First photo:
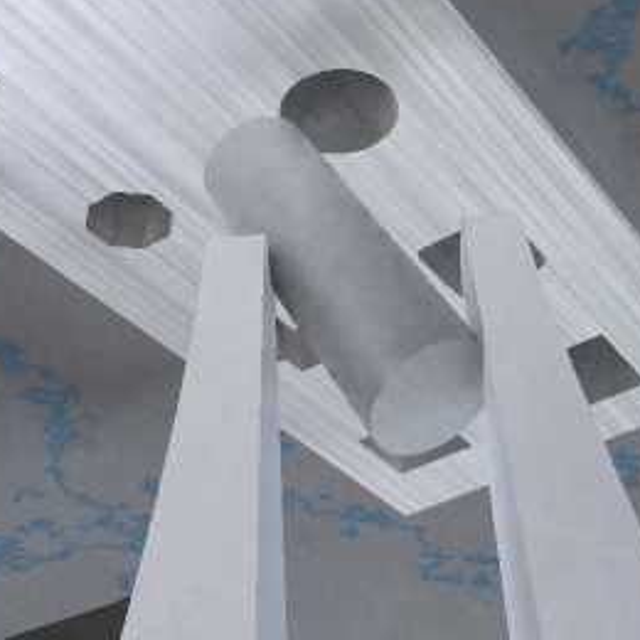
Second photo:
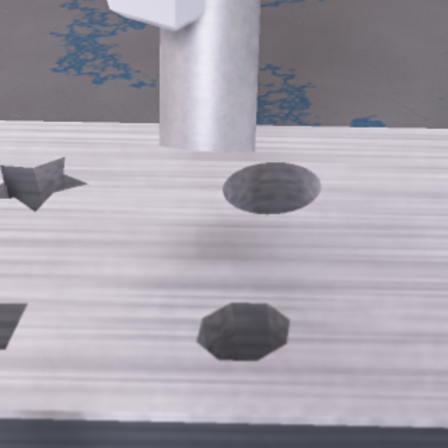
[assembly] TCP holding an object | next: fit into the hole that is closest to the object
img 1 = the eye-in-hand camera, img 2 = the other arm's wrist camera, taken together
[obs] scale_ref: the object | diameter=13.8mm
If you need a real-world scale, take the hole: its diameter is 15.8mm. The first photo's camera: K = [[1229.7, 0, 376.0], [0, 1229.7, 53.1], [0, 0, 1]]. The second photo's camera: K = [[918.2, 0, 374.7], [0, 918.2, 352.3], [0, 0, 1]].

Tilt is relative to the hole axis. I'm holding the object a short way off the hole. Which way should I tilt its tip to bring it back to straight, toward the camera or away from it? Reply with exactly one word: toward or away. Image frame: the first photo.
toward

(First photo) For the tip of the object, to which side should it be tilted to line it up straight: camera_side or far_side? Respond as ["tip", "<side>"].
["tip", "camera_side"]

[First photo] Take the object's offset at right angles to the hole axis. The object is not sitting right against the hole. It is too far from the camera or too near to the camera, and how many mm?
Too near to the camera, by 2.5 mm.

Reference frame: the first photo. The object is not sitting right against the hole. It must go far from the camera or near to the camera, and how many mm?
Far from the camera, by 2.5 mm.

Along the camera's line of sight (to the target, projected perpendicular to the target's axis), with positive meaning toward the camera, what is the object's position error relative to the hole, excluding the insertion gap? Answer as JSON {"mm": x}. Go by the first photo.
{"mm": 2.5}

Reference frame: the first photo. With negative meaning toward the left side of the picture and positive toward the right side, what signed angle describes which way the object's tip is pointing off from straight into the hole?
-23°

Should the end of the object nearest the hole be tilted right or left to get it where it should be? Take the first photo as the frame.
right

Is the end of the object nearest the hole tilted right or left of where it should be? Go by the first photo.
left

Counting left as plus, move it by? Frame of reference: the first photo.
-10.6 mm

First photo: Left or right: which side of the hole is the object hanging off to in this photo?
left

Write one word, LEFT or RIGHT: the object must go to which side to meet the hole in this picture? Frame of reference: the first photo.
RIGHT
